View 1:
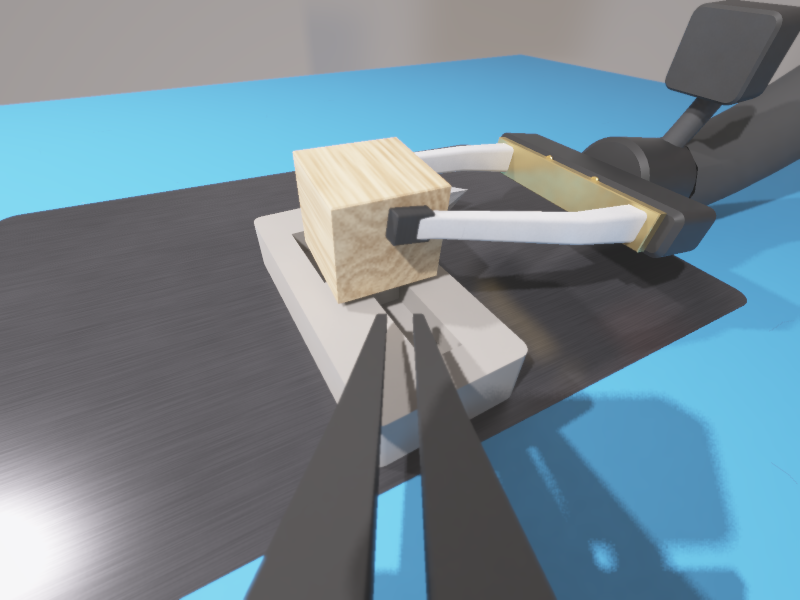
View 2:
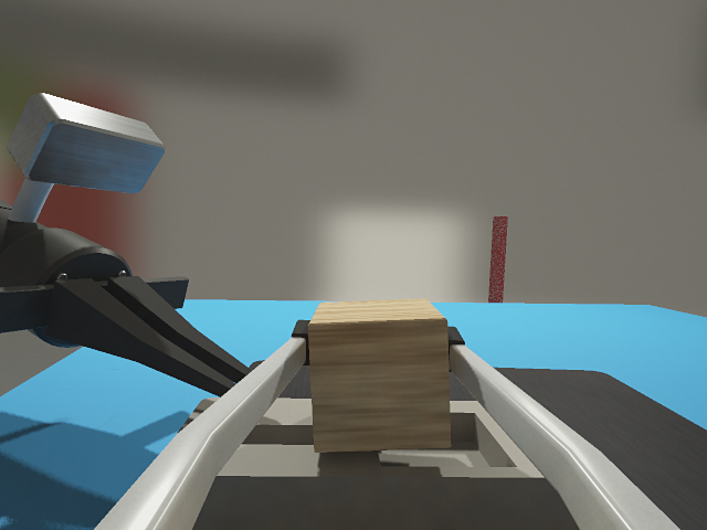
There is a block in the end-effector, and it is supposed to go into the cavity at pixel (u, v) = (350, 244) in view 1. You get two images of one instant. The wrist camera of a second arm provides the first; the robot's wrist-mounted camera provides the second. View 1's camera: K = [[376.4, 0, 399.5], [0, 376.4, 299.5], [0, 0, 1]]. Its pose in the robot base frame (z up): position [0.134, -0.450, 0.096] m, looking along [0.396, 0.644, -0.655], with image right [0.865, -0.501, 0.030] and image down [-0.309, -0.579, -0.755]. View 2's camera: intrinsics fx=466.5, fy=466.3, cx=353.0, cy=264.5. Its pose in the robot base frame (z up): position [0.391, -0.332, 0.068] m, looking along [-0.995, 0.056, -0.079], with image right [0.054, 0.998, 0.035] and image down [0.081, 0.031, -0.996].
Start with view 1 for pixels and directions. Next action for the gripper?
Tilt the block's rear end 4 degrees away from the camera, pivoting on its leading end. Twist it 4 degrees counterclockwise, as seen from its rear end. Shift the block 9 mm left and 22 mm away from the camera. Then push it straight in.
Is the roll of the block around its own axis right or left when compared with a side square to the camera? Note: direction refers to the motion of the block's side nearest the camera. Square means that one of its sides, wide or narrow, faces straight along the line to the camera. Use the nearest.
right
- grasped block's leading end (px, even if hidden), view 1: (368, 258)
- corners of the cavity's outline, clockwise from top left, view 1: (291, 234), (370, 214), (413, 255), (324, 282)
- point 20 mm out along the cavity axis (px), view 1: (348, 211)
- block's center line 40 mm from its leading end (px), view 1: (368, 185)
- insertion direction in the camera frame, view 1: [-0.03, 0.75, 0.66]
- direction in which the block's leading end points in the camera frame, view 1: [-0.06, 0.71, 0.71]
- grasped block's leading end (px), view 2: (379, 422)
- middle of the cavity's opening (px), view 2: (434, 435)
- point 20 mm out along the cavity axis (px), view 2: (436, 389)
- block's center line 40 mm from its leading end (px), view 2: (375, 328)
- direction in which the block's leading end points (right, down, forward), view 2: [0.04, 1.00, 0.07]
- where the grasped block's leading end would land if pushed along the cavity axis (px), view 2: (378, 434)
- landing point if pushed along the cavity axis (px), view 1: (368, 266)
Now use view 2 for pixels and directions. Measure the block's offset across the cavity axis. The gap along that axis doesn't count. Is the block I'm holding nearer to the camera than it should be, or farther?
It's nearer than it should be.
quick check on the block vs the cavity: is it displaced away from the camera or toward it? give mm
toward the camera, 4 mm
